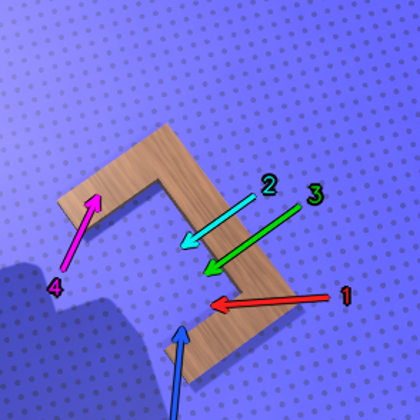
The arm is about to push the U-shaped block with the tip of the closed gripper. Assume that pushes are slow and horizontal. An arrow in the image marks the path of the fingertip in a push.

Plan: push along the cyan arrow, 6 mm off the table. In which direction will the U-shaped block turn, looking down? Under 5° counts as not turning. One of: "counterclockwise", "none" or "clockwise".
none
